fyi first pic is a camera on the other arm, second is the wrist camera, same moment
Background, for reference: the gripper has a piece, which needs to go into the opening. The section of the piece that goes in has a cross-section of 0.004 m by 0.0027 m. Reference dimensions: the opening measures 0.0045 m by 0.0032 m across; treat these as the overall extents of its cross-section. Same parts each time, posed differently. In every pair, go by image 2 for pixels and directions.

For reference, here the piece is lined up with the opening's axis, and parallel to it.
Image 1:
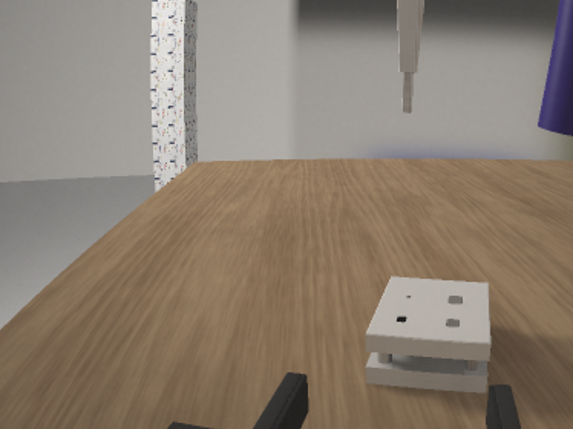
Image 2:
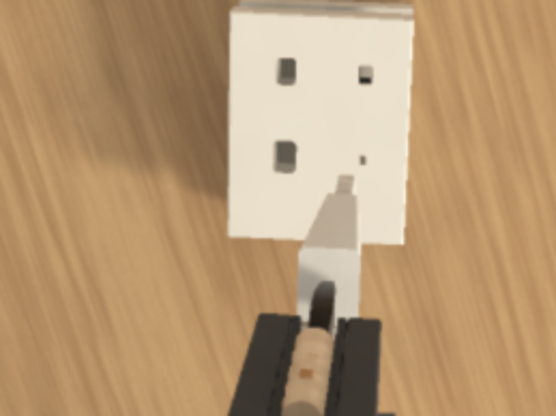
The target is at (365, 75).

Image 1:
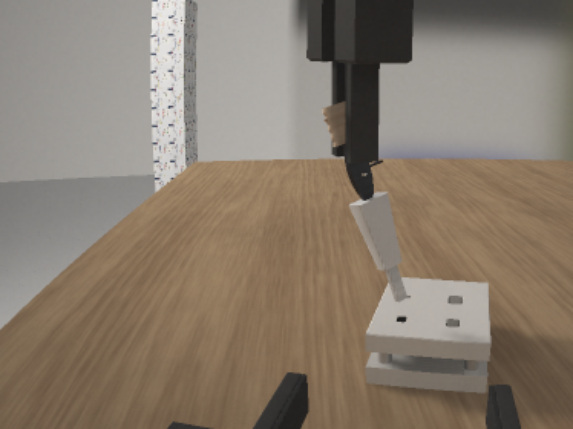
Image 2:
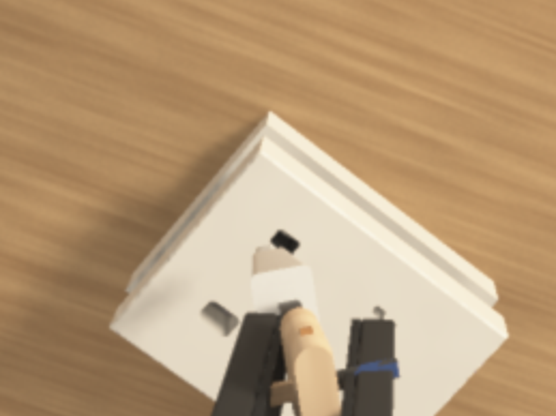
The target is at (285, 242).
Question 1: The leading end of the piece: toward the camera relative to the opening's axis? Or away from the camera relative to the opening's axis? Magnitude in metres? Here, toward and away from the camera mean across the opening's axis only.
Toward, 0.001 m
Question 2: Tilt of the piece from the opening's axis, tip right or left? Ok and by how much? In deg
Left, 6°
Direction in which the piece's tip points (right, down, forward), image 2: [-0.18, 0.05, 0.98]

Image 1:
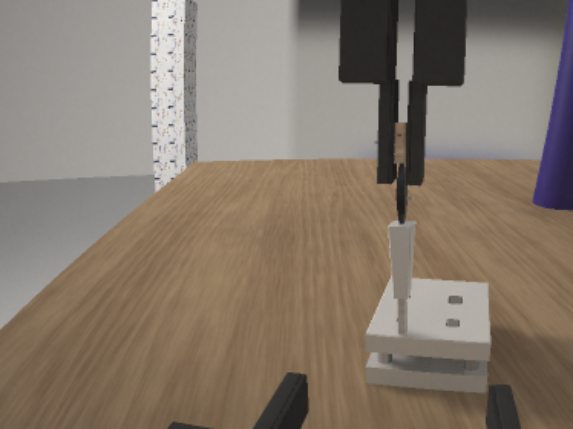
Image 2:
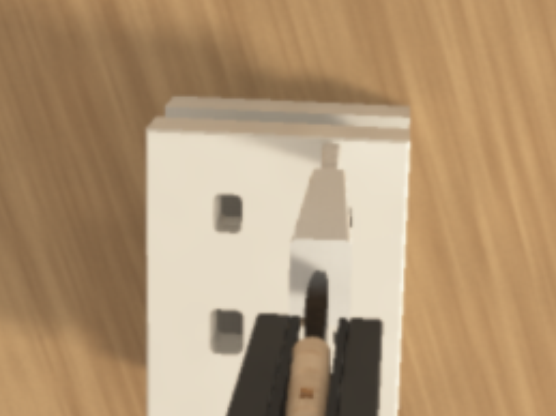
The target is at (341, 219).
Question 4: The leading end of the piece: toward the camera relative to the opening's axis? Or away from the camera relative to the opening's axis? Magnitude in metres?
Toward, 0.010 m
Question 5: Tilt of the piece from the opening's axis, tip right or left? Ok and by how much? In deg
Left, 3°
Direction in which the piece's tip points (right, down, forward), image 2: [0.00, -0.28, 0.96]

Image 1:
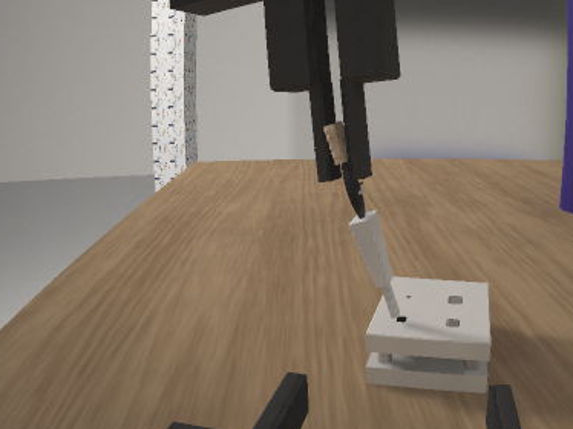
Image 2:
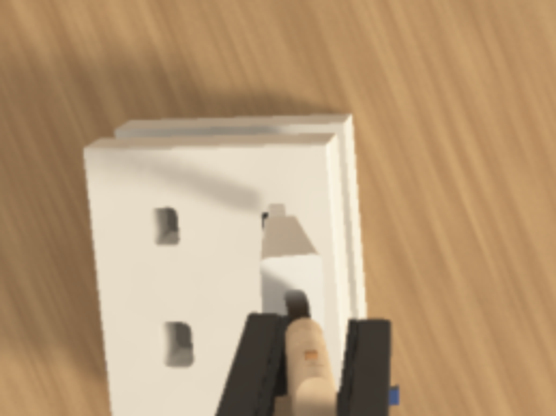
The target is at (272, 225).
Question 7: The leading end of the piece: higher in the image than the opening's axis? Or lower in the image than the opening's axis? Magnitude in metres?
Higher, 0.003 m
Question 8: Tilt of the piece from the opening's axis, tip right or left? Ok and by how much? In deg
Left, 18°
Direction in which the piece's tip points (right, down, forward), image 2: [-0.15, -0.08, 0.99]

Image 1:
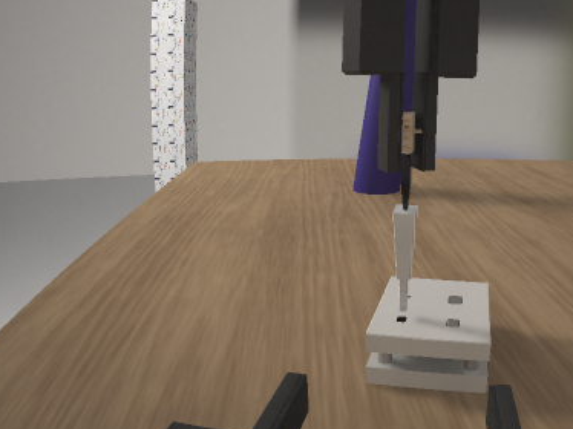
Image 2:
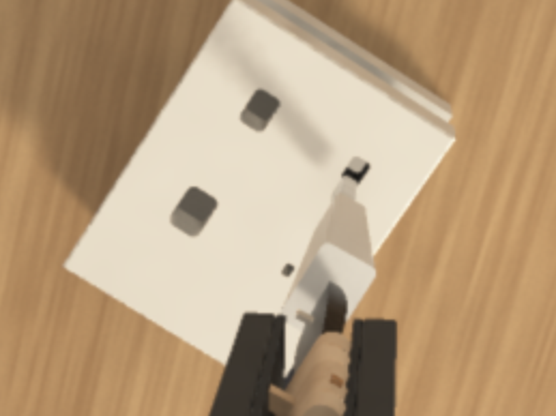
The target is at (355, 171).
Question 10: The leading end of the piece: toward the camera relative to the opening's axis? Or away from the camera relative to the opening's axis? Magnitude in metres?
Away, 0.002 m
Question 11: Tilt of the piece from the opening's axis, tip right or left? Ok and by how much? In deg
0°
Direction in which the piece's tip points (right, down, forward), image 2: [0.03, -0.17, 0.98]
